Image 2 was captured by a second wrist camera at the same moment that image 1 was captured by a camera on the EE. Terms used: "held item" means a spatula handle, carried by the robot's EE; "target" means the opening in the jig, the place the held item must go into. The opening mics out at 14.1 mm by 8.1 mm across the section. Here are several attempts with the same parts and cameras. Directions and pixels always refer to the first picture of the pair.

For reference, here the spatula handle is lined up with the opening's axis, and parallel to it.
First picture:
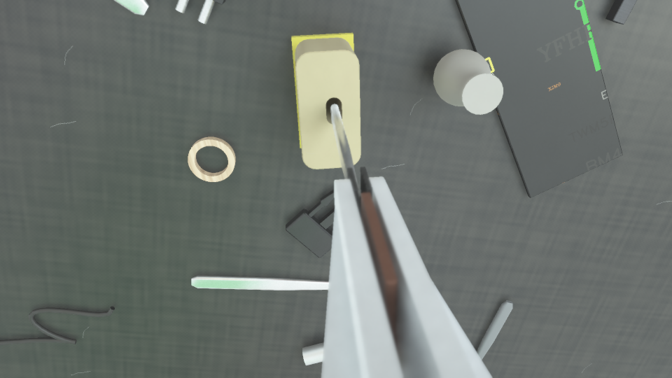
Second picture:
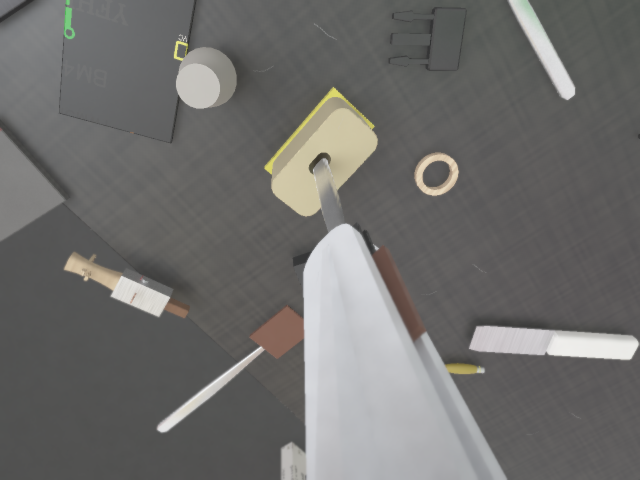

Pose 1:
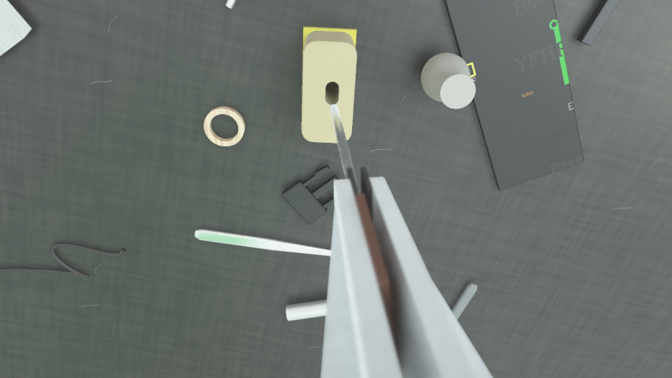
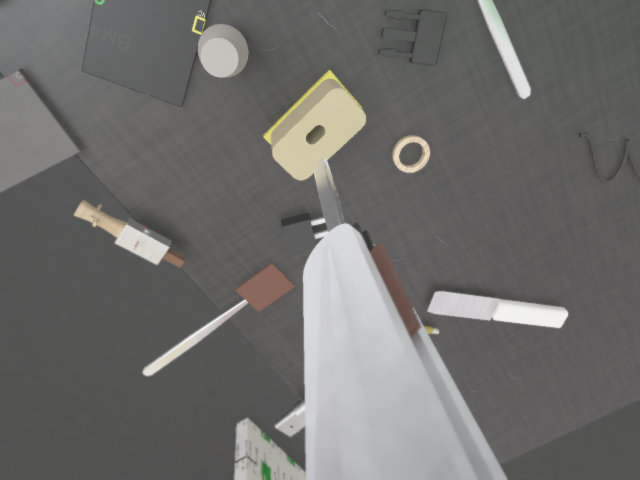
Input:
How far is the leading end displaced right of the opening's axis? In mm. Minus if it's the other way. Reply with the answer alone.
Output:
+0.6
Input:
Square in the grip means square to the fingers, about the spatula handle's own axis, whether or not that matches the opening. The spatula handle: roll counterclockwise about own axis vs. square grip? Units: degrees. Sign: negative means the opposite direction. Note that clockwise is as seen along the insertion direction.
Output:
+7
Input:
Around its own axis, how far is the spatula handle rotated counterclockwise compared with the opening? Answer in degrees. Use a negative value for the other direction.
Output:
+12
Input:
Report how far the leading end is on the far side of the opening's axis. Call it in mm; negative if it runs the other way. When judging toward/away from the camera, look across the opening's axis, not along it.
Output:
-4.2
